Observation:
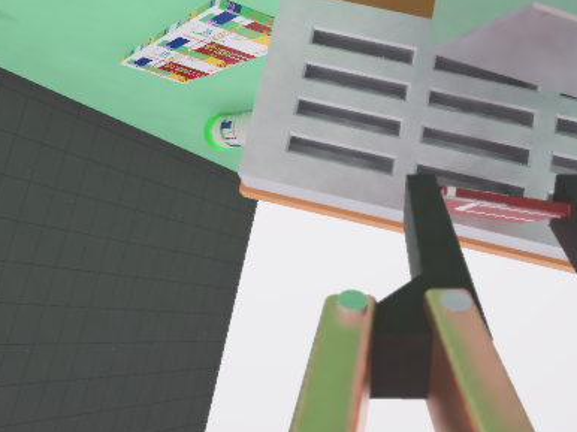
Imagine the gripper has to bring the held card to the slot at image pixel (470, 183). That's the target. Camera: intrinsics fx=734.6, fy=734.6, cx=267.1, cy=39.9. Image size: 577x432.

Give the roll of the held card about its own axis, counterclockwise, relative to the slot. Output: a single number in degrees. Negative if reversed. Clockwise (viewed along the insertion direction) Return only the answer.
4.2
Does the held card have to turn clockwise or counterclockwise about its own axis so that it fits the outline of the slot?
Clockwise
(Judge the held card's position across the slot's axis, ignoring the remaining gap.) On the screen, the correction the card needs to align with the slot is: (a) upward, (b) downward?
(a) upward
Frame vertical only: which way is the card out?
Toward the bottom
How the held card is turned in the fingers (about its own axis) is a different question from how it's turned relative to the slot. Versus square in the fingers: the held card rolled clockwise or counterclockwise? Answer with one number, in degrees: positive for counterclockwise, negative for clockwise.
-8.5
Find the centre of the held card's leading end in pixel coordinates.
(468, 210)
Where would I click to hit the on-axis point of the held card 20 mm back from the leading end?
(490, 204)
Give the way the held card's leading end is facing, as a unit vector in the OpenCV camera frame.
[0.03, 0.29, 0.96]
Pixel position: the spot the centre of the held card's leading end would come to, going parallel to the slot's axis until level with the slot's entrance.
(465, 211)
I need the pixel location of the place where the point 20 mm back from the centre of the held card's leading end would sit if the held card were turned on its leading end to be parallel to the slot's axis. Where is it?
(491, 204)
